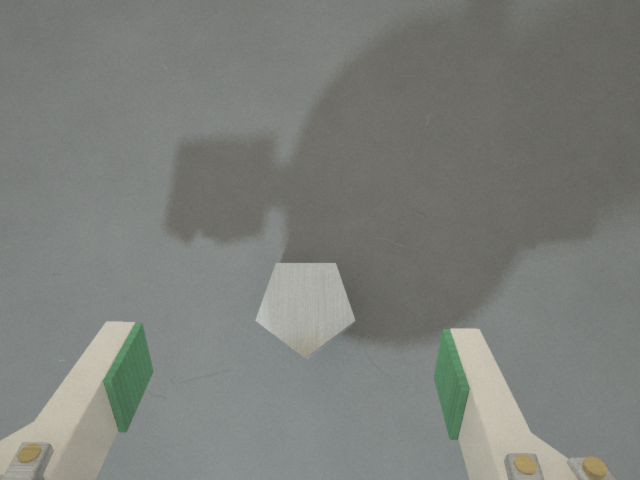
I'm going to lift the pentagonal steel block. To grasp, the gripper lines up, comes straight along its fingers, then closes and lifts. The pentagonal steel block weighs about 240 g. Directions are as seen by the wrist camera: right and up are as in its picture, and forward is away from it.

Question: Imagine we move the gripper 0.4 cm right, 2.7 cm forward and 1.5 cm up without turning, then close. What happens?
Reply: The fingers miss it, and close on air.
